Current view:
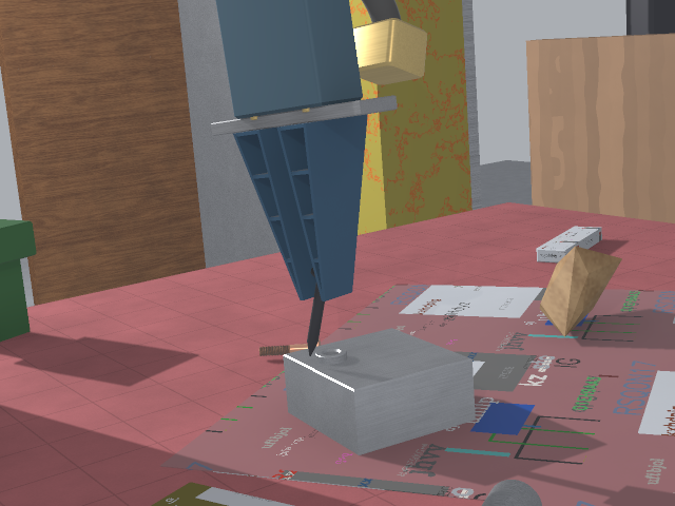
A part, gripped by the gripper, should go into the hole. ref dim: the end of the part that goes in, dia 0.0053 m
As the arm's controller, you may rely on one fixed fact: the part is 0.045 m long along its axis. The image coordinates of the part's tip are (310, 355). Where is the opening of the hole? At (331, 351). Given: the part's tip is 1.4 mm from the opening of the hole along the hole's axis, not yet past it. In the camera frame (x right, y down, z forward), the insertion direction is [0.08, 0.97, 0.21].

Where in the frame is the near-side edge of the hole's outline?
(331, 354)
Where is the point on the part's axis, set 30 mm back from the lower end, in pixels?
(319, 300)
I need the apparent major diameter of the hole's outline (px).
16 px
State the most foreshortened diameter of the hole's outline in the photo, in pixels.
5 px
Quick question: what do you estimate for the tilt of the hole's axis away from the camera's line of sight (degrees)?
72.4°
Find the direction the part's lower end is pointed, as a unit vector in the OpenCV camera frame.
[-0.15, 0.89, 0.43]
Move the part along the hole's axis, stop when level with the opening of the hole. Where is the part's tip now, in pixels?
(310, 358)
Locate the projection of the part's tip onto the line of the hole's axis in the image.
(330, 349)
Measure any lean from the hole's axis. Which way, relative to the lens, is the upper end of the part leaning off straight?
Toward the lens
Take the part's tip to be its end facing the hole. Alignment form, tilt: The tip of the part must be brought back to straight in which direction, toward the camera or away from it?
The tip must be brought back 14.4° toward the camera.
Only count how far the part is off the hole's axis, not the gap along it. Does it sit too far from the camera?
No.
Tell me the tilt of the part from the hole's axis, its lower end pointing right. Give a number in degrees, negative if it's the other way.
-12.3
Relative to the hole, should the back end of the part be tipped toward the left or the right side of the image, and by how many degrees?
Toward the left side, 12.3 degrees
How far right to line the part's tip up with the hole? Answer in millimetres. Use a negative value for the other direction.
+10.0
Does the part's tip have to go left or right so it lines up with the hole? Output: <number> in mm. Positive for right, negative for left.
+10.0
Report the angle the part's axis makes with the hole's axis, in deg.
18.9°
